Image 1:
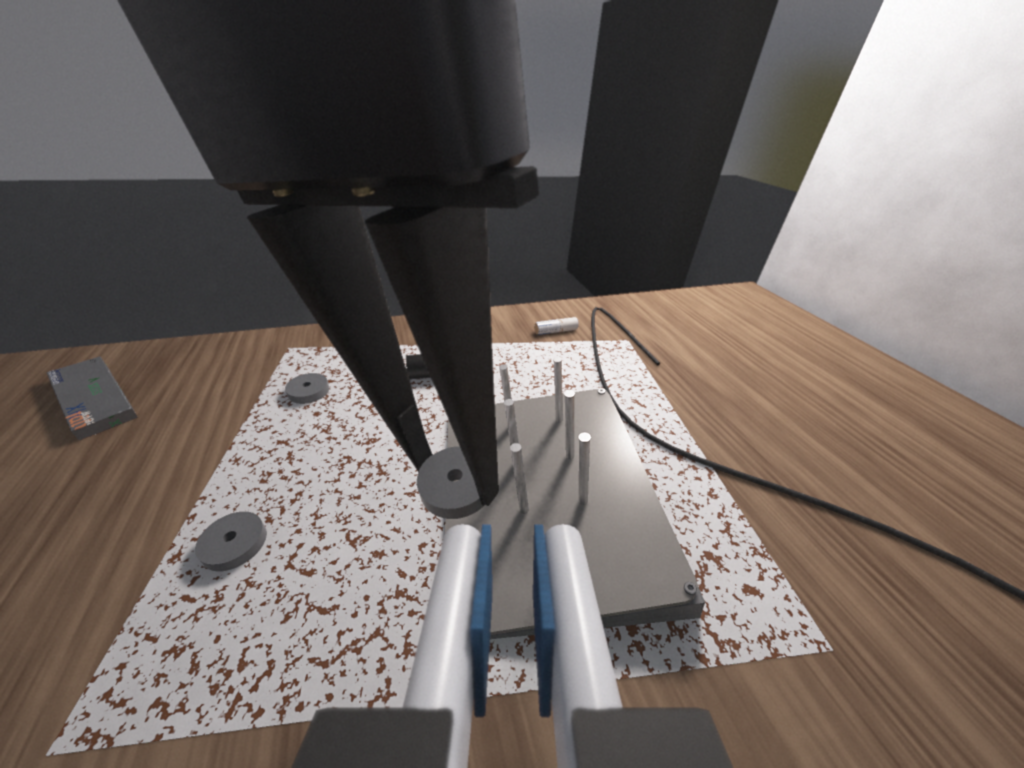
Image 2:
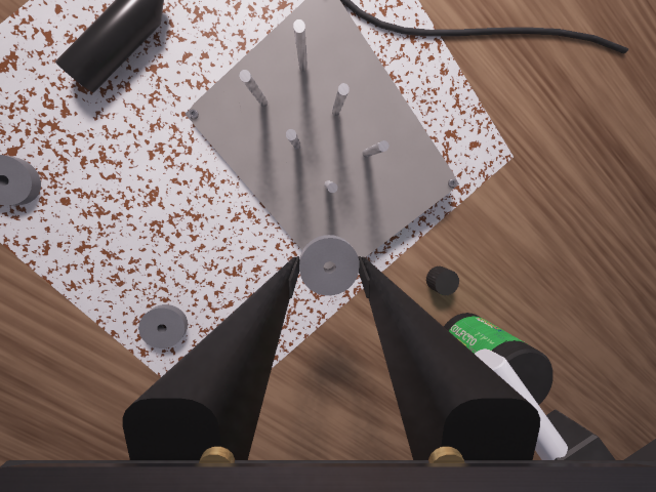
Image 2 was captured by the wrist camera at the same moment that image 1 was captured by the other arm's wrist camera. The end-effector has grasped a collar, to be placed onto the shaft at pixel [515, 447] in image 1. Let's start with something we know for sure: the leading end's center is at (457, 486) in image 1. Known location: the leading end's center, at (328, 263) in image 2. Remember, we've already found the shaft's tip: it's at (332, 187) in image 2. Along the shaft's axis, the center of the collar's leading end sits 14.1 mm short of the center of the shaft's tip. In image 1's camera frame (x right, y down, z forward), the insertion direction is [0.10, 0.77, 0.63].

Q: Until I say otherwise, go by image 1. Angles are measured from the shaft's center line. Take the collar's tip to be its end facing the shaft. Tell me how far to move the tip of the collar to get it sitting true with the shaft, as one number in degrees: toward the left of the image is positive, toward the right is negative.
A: -3°

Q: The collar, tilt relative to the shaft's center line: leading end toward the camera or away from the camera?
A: Away

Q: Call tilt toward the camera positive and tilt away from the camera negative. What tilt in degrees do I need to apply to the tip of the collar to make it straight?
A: +2°

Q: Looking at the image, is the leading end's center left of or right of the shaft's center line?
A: Left

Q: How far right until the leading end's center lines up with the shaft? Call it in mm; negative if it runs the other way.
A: 33

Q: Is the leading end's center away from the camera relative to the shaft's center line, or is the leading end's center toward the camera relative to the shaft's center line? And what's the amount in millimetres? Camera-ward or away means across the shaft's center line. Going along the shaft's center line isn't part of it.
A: Toward, 29 mm

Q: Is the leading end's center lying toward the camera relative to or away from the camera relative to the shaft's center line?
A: Toward
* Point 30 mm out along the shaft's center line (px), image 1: (510, 406)
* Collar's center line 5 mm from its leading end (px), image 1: (455, 479)
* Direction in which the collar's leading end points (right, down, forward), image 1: [0.04, 0.76, 0.65]
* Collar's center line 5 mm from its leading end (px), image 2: (329, 265)
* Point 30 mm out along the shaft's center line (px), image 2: (336, 190)
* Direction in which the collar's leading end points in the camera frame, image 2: [-0.11, -0.24, 0.97]
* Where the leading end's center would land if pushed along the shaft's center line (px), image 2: (327, 256)
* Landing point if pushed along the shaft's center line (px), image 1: (462, 504)
